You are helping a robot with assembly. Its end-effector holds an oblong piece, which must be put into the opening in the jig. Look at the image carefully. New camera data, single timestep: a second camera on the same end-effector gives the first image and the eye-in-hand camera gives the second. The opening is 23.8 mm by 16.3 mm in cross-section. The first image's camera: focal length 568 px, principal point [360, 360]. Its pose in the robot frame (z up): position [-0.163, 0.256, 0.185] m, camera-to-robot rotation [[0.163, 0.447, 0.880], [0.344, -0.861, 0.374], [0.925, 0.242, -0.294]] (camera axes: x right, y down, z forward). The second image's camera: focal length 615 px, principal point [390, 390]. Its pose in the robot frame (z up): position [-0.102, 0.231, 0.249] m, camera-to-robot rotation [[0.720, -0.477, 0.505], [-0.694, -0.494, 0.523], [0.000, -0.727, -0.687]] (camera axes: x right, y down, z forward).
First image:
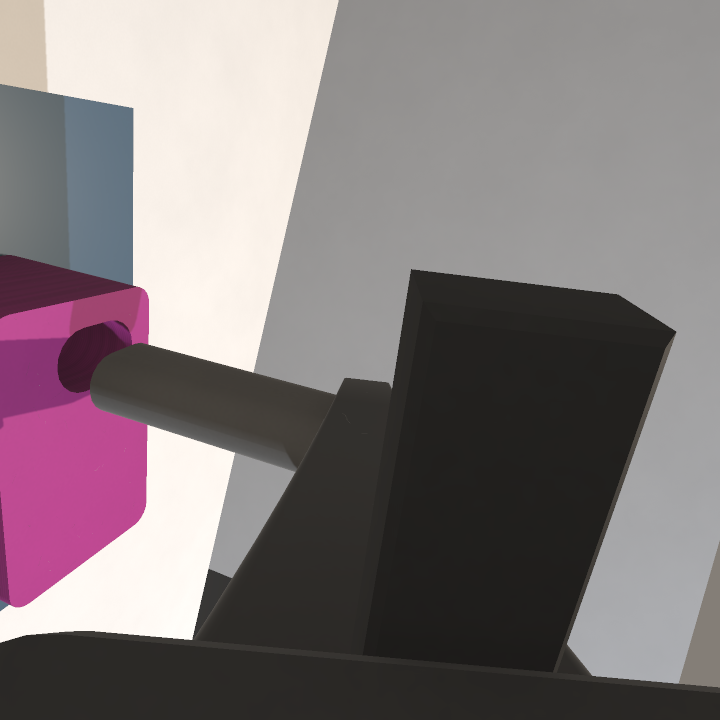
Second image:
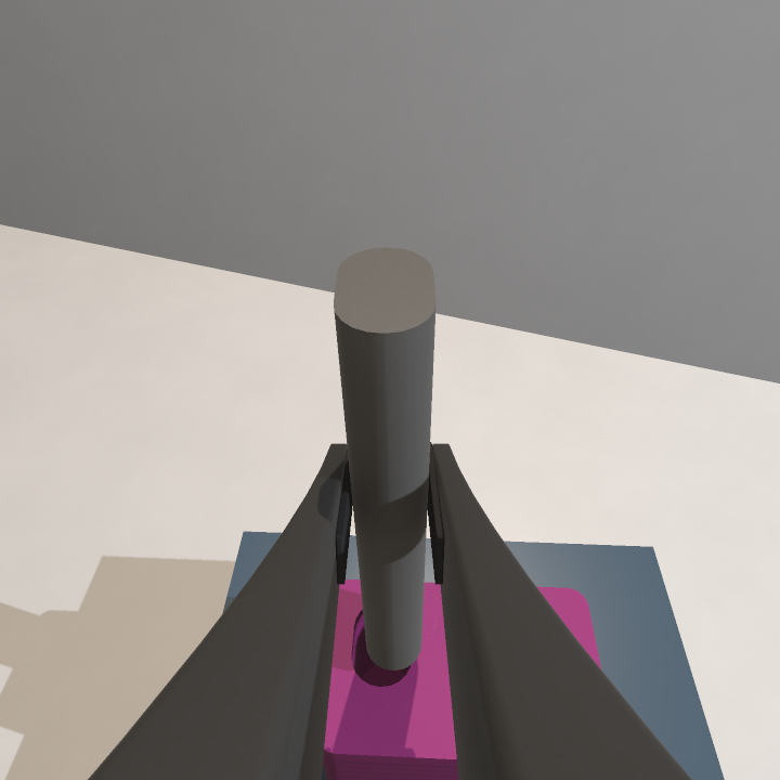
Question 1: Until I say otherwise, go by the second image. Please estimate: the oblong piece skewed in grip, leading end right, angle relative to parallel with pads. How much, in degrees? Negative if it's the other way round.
0.9
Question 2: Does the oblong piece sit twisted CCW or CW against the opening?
It sits twisted 2.5° CCW.
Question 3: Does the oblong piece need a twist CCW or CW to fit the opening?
It needs a 2.5° twist CW.
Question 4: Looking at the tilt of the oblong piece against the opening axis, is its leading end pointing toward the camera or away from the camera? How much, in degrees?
Toward, 0.1°
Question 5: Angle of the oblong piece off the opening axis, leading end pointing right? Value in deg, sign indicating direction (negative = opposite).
0.9
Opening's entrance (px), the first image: [97, 355]
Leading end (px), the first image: [124, 375]
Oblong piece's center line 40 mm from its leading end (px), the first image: [269, 418]
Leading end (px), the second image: [393, 628]
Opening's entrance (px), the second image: [382, 641]
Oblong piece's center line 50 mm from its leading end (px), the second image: [390, 516]
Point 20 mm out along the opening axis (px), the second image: [381, 606]
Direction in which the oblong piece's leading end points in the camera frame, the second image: [0.02, 0.73, 0.69]
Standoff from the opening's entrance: 8.4 mm
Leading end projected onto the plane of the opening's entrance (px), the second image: [393, 642]
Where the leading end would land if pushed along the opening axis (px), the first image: [97, 367]
